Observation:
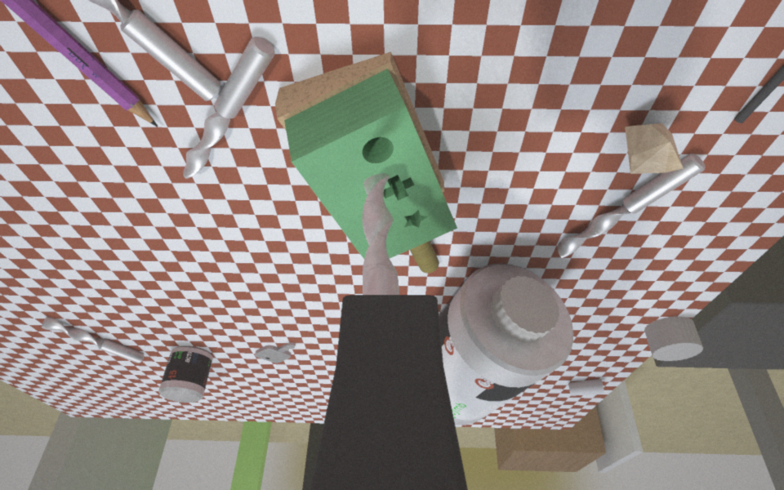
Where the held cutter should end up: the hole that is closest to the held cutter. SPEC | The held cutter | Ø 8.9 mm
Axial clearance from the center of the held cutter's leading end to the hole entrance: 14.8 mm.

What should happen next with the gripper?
Swing the held cutter's back end 9° right and 9° away from the camera, pivoting on its leading end. Shift the held cutter 3.7 mm right and 1.2 mm away from the camera. Then push it straight in.
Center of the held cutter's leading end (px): (376, 179)
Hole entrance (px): (377, 150)
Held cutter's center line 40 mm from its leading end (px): (379, 270)
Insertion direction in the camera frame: [-0.24, -0.73, 0.64]
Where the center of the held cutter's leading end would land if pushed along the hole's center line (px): (366, 151)
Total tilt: 13°
